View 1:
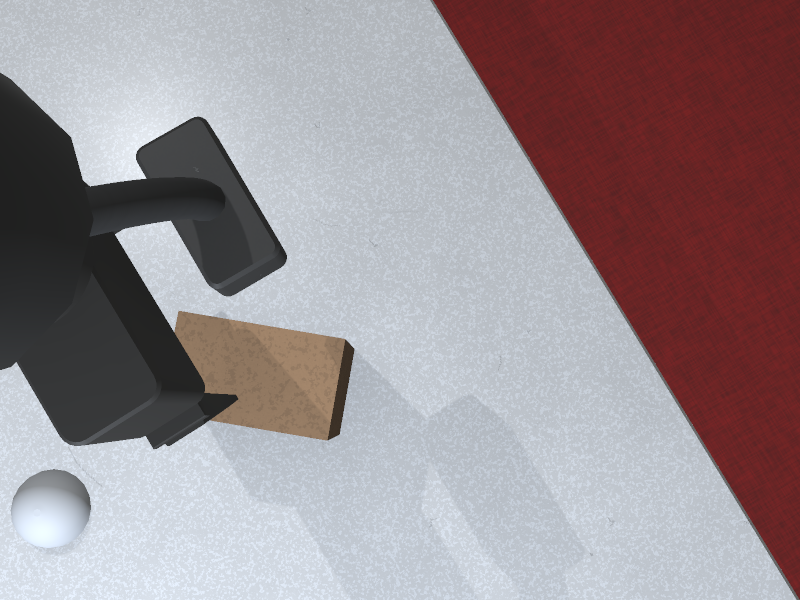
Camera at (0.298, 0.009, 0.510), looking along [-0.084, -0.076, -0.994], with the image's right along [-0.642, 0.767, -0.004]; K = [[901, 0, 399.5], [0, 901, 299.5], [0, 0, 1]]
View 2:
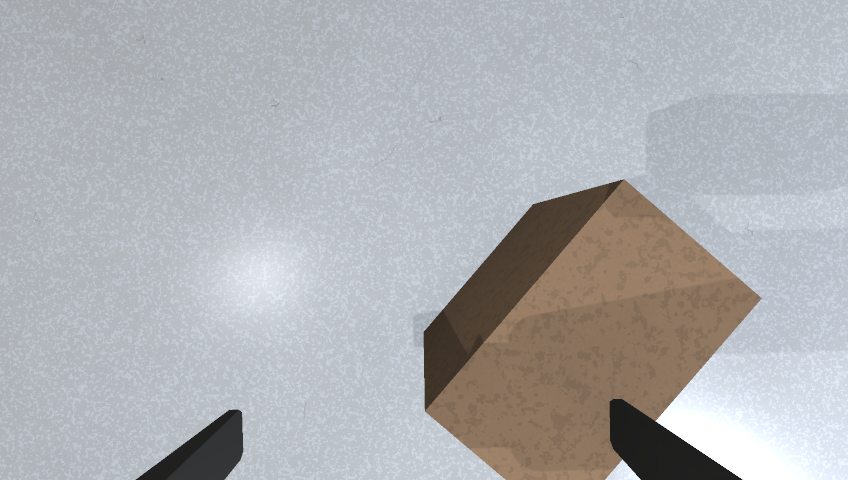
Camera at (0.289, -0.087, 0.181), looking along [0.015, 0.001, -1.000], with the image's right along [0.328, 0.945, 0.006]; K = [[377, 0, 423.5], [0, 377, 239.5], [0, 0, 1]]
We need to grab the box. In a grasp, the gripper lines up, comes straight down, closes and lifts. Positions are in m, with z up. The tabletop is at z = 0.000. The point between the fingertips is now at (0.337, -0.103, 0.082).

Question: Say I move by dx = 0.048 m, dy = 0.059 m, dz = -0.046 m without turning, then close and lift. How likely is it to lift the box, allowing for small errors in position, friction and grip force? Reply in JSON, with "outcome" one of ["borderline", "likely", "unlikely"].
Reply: {"outcome": "unlikely"}

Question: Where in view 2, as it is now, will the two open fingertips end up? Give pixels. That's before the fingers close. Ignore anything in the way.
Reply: (485, 434) and (734, 427)

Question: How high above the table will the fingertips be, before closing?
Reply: 0.036 m

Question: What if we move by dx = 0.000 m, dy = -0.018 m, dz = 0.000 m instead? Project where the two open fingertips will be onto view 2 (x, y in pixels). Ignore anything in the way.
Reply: (177, 454) and (545, 443)

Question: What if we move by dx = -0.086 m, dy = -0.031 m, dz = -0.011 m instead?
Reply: (58, 167) and (394, 159)

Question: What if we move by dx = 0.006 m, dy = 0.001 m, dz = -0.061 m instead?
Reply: (318, 370) and (546, 363)

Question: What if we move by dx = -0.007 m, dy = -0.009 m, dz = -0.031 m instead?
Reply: (252, 375) and (533, 368)

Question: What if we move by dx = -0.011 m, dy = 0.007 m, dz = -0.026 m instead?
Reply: (287, 353) and (579, 345)

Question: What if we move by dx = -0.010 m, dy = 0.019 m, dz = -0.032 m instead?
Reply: (328, 338) and (606, 330)
